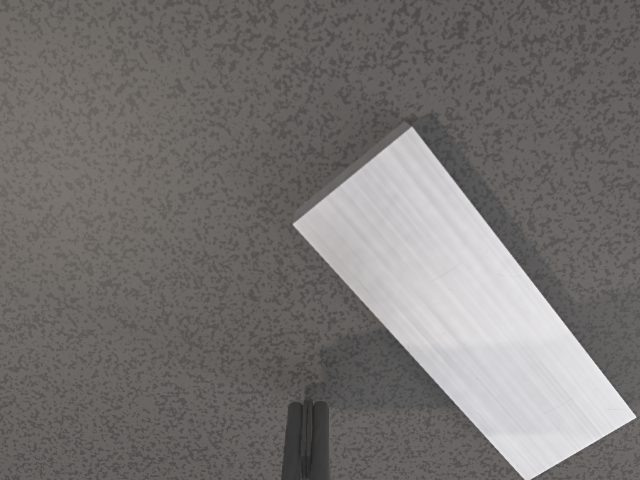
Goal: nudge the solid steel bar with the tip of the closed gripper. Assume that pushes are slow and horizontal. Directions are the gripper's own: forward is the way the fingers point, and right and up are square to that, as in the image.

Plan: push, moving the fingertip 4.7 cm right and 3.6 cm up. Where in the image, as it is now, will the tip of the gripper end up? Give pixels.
[453, 309]

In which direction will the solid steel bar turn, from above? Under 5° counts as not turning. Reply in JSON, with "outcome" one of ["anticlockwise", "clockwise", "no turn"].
{"outcome": "clockwise"}

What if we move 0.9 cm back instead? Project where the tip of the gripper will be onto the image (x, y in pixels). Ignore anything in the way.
[308, 429]
